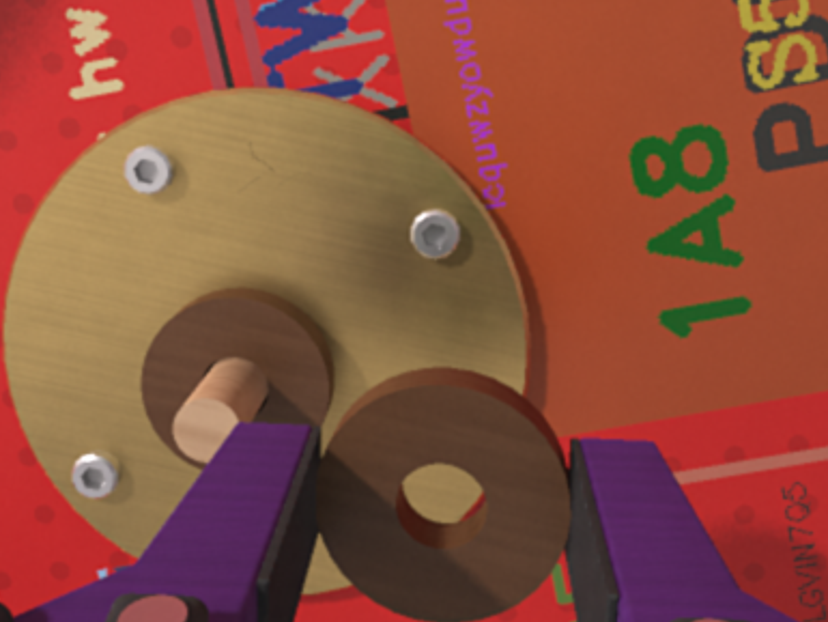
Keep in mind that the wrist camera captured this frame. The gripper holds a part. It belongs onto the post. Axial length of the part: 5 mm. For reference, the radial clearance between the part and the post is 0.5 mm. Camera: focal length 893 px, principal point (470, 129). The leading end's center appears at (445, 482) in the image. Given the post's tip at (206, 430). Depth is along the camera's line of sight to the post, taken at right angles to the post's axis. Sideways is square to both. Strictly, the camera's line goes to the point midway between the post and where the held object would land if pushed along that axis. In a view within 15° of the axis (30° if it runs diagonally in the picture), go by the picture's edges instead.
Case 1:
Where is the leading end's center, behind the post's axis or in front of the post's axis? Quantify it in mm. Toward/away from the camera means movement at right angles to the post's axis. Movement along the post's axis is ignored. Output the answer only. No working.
in front, 13.6 mm
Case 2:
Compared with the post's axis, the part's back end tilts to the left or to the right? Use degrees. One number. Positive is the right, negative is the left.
-2.4
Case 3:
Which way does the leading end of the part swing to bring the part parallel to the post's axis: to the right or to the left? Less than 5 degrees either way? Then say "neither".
neither
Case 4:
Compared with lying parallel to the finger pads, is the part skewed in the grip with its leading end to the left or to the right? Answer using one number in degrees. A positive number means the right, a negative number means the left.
4.5
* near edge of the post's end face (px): (217, 400)
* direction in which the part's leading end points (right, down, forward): [0.08, -0.15, 0.99]
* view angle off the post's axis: 31.3 degrees
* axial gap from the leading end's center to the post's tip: 15.6 mm
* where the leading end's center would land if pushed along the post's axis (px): (452, 418)
